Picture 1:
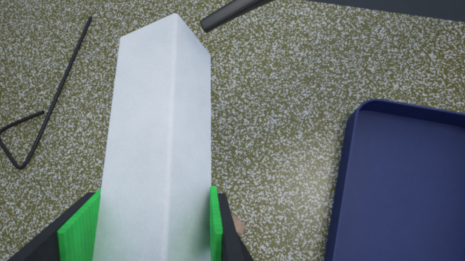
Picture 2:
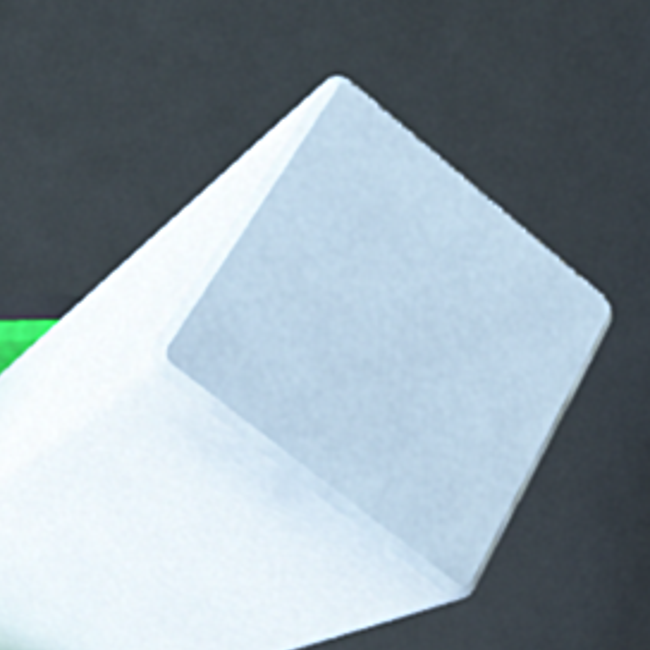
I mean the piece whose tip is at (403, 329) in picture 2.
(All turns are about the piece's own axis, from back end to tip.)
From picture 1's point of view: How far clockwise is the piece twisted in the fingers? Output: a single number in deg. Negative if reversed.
-29.3
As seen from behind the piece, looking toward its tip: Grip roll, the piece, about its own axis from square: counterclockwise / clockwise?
counterclockwise
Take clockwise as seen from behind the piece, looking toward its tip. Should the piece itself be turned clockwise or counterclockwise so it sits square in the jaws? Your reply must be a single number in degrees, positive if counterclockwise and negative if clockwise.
-29.3
